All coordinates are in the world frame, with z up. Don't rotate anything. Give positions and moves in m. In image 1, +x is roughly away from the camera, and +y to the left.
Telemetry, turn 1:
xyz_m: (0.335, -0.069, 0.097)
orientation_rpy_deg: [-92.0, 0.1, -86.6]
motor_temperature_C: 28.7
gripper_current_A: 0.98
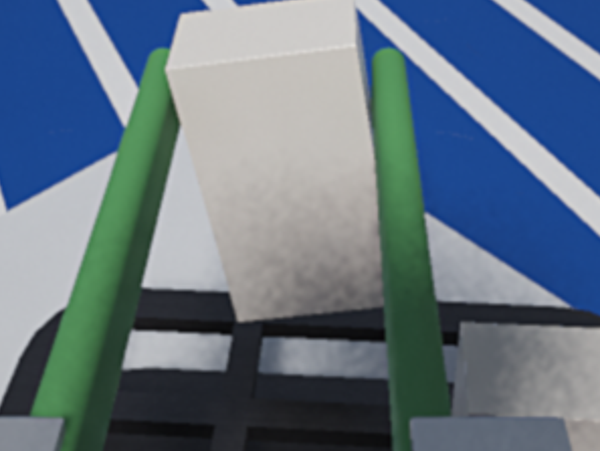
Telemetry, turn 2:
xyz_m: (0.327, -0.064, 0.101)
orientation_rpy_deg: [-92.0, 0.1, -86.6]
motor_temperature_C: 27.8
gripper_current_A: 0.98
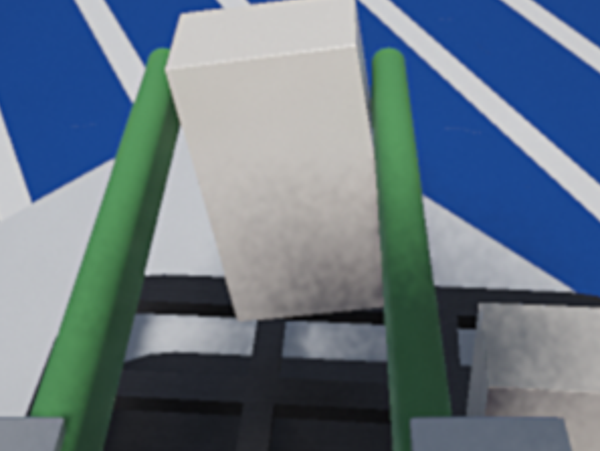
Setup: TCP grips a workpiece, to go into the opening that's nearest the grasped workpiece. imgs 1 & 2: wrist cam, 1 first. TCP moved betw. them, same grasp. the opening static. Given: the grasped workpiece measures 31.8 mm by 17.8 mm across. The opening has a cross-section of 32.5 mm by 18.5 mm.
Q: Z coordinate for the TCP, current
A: 0.101
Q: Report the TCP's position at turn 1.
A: (0.335, -0.069, 0.097)
